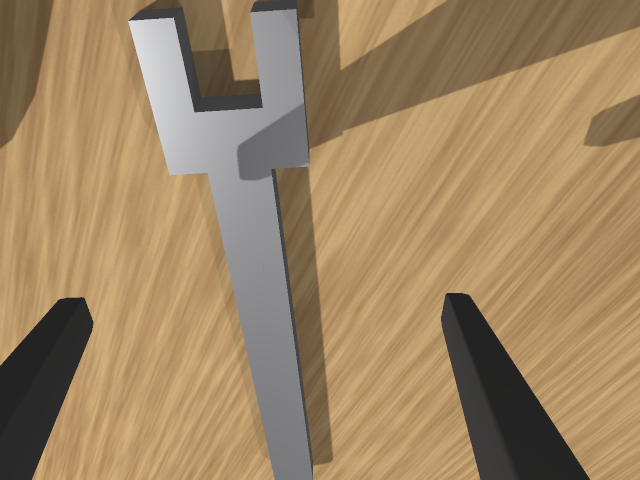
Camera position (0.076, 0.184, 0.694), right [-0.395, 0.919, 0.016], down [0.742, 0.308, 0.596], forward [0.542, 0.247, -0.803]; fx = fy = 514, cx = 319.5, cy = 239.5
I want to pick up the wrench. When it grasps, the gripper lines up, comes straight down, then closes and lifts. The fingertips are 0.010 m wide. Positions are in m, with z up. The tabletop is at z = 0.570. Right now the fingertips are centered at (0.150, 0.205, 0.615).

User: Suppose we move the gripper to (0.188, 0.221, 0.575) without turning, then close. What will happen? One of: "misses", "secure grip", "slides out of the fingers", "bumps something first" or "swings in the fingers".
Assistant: secure grip

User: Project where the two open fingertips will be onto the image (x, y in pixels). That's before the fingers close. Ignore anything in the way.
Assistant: (166, 313) and (399, 311)
